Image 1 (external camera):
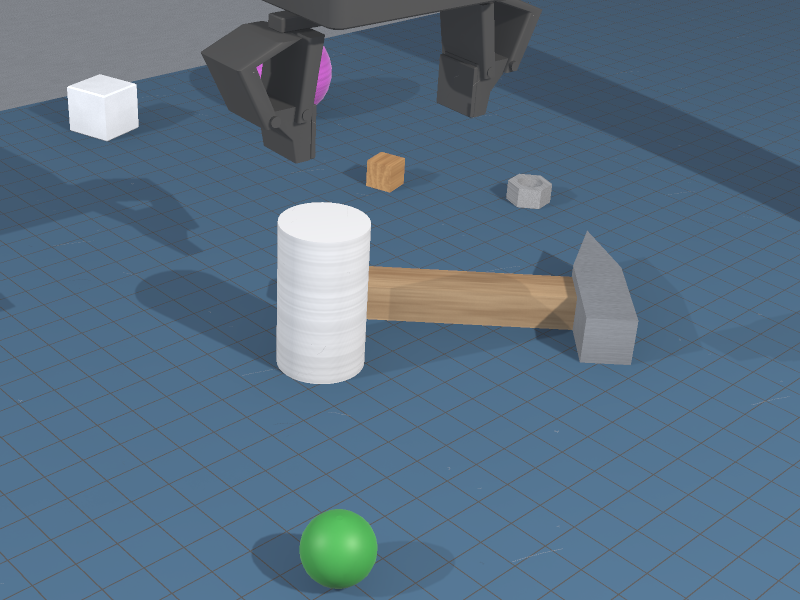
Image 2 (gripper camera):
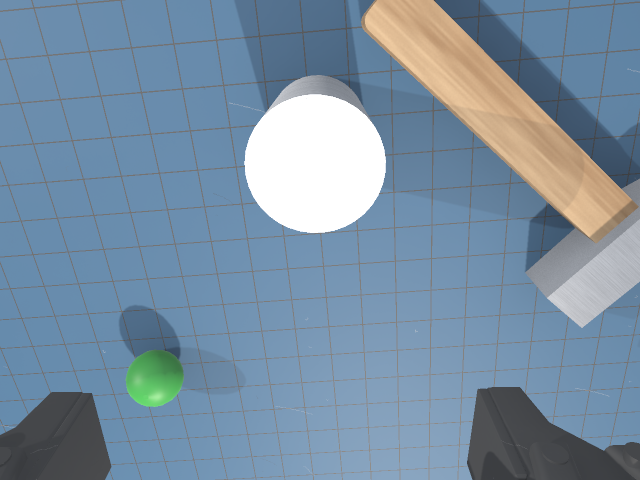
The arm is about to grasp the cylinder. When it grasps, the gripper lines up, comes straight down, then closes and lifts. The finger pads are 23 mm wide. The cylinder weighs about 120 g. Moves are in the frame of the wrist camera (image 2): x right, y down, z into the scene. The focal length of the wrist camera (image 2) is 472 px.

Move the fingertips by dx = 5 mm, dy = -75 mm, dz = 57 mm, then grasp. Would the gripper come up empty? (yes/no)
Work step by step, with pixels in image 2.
Open fingertips: (191, 155) and (434, 151)
Their height above the table: 62 mm
Way in: clear.
The fingers overlap it by 18 mm from their tips.
Width at the pads: 45 mm
Once gripped, the pads press on it head-on.
Weight: about 120 g
Center of mass: (316, 142), 1 mm horizontally from the middle of where it's gripped
The pads can hold that.
Answer: no
